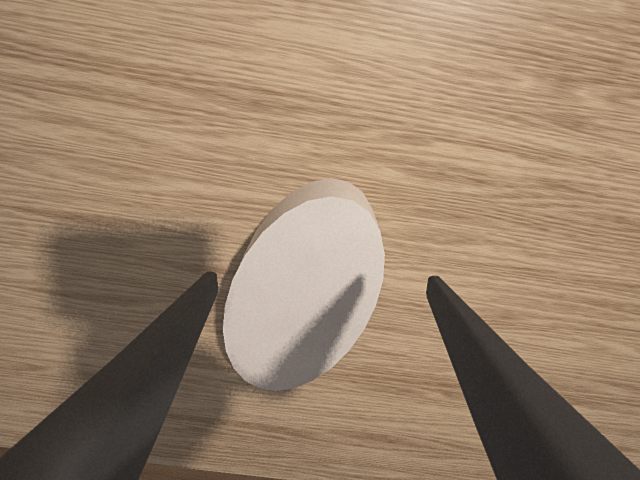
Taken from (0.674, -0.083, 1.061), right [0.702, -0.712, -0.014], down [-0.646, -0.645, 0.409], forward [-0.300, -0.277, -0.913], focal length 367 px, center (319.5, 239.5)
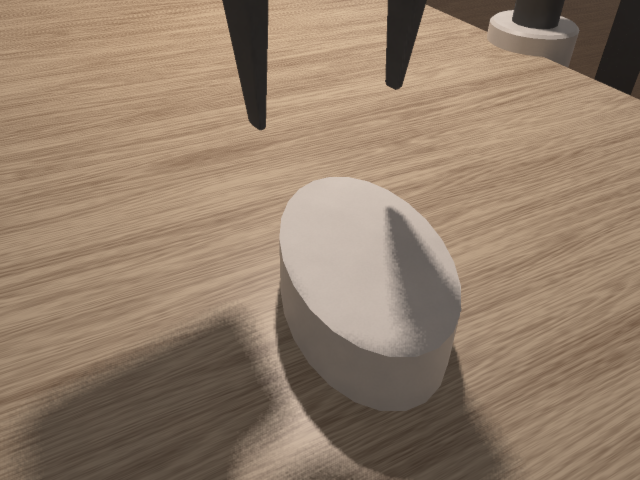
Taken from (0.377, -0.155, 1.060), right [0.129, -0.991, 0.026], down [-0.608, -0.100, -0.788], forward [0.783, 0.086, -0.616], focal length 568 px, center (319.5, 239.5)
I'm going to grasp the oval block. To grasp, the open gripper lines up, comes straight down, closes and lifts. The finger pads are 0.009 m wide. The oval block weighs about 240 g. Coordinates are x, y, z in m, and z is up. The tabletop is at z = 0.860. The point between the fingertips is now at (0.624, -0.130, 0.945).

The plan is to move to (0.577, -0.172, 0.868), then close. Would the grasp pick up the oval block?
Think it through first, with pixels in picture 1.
Open fingertips: (256, 304) and (377, 306)
Their height above the table: 0.008 m
Way in: a finger hits the oval block at (248, 326).
Answer: No

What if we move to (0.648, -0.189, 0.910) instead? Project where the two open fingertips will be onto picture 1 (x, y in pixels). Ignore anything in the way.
(364, 287) and (524, 290)

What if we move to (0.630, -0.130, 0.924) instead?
(240, 246) and (425, 249)

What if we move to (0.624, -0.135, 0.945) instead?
(226, 288) and (434, 292)

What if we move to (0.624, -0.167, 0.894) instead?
(299, 274) and (446, 276)

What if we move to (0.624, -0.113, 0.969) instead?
(149, 287) and (410, 292)

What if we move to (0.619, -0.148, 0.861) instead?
(274, 232) and (403, 234)

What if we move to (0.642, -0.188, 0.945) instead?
(361, 343) and (556, 346)
